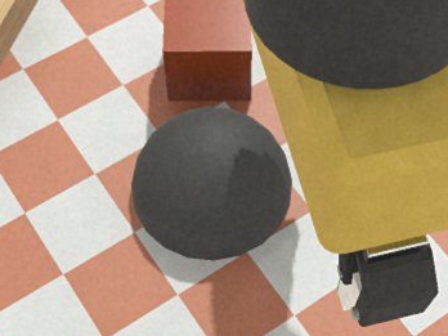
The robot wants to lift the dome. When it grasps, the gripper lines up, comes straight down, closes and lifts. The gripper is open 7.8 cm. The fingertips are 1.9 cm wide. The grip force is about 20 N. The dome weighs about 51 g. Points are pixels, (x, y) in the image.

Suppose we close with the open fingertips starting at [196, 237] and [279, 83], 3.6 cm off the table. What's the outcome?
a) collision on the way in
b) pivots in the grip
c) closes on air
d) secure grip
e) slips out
c
